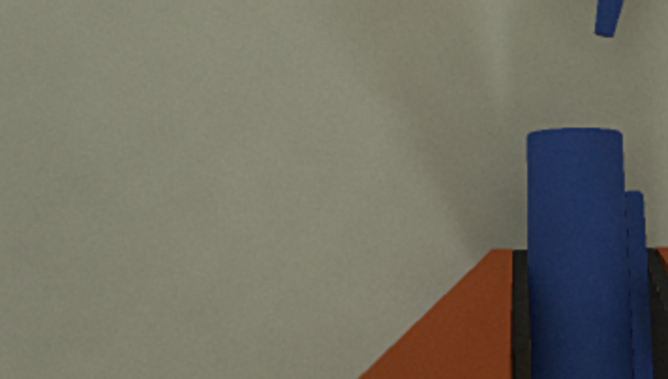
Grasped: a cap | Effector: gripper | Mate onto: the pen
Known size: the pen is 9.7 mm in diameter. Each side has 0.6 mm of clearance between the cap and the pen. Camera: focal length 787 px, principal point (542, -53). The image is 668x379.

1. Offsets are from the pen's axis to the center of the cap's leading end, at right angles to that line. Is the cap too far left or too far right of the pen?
left
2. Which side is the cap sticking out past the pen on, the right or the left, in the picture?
left
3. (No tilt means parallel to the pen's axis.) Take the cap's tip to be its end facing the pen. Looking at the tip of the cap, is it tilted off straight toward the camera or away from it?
Away
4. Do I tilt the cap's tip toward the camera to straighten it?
Yes.
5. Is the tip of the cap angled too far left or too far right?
Too far left
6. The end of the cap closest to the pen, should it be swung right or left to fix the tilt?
It should be swung right.
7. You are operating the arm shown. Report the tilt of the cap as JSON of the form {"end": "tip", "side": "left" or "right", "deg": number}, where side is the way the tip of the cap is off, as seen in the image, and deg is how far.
{"end": "tip", "side": "left", "deg": 13.0}
